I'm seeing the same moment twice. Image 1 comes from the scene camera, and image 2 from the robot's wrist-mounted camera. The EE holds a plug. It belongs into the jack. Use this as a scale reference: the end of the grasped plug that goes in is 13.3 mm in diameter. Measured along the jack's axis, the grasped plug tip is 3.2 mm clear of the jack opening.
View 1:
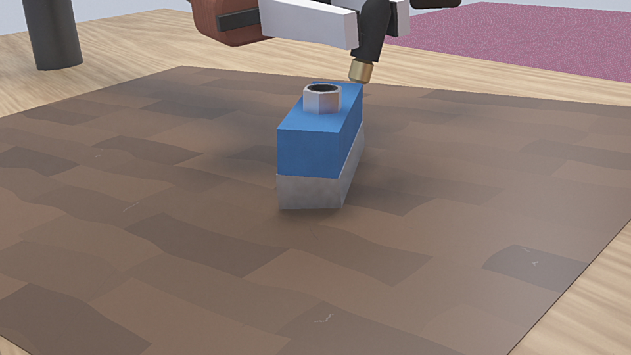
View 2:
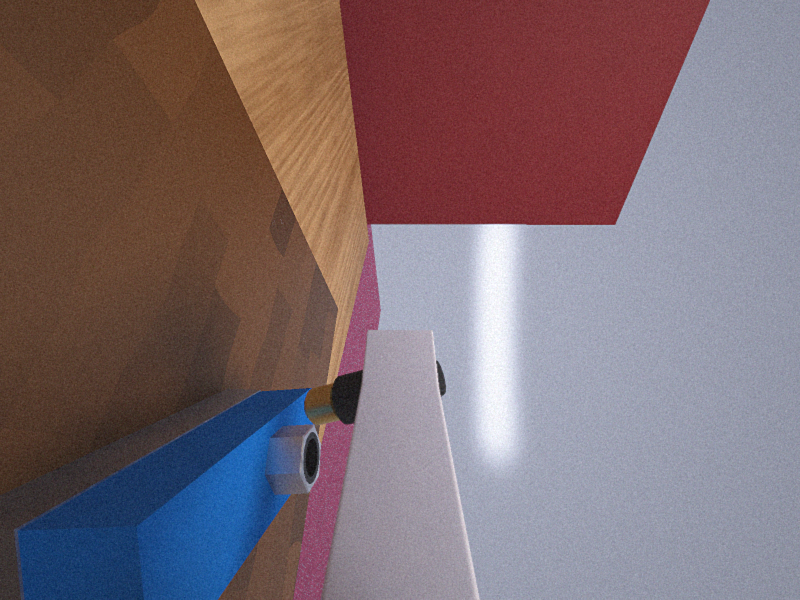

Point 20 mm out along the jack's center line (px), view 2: (363, 454)
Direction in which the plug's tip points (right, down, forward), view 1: [-0.24, 0.95, 0.21]
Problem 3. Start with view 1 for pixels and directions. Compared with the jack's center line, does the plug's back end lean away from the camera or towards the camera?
Away
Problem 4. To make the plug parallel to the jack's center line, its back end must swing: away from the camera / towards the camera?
Towards
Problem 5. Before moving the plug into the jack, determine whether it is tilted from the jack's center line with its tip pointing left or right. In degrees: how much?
Left, 13°
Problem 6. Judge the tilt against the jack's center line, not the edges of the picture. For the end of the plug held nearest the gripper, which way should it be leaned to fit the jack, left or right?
left
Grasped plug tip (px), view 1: (357, 82)
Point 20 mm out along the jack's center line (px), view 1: (322, 54)
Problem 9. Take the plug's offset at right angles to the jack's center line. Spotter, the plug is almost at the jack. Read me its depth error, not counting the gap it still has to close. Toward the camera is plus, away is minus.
-1 mm
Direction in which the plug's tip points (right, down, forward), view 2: [-0.92, 0.28, 0.28]
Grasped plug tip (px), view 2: (311, 407)
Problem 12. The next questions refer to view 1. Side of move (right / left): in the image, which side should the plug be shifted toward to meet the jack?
Left
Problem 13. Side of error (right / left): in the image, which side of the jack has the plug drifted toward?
Right
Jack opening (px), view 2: (311, 457)
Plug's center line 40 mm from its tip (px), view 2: (412, 383)
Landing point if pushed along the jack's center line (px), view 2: (302, 408)
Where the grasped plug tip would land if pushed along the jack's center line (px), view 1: (357, 87)
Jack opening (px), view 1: (322, 87)
